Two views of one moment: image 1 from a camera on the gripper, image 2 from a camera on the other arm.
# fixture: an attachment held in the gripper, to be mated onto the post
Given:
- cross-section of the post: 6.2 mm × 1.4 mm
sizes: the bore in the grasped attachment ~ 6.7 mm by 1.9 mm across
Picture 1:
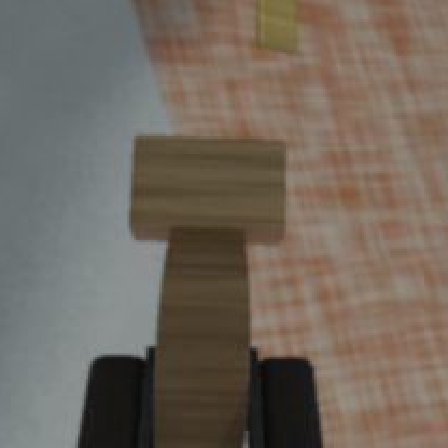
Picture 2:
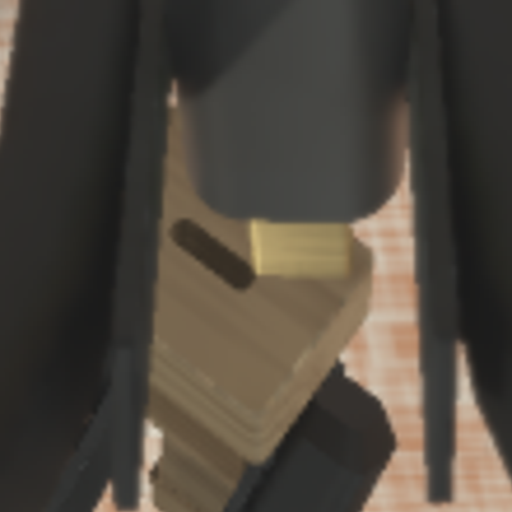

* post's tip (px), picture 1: (277, 50)
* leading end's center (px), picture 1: (210, 149)
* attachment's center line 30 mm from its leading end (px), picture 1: (200, 408)
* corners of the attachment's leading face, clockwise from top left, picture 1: (133, 134), (287, 139), (280, 163), (138, 158)
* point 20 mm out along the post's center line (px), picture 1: (278, 210)
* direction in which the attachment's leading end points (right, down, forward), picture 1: [0.02, -0.94, 0.33]
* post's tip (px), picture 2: (303, 267)
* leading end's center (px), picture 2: (212, 254)
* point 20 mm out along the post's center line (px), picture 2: (309, 370)
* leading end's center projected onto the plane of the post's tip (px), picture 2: (203, 183)
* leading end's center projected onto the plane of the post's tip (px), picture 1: (211, 50)
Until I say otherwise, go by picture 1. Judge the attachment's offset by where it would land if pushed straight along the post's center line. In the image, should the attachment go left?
No
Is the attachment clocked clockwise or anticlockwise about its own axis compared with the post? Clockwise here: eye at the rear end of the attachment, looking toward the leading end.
anticlockwise
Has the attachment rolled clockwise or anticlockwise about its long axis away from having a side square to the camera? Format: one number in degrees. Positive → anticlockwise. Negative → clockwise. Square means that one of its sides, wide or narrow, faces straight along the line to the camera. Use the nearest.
+0.1
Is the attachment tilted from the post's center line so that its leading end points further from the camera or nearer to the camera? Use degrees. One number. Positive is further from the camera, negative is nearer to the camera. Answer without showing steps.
+0.7
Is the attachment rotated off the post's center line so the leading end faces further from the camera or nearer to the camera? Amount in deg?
further, 0.7°
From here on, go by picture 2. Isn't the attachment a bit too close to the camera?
No
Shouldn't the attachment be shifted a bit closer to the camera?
Yes
